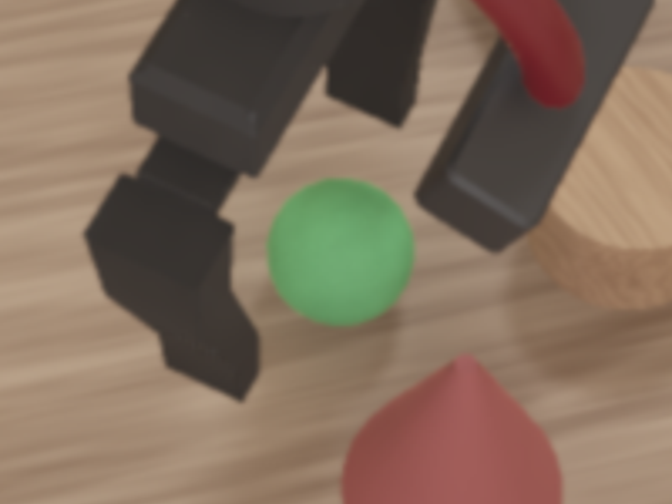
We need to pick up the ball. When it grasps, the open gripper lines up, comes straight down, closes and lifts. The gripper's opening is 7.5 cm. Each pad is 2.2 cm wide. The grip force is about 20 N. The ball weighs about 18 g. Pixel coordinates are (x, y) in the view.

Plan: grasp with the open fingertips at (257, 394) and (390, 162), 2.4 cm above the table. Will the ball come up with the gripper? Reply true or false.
true
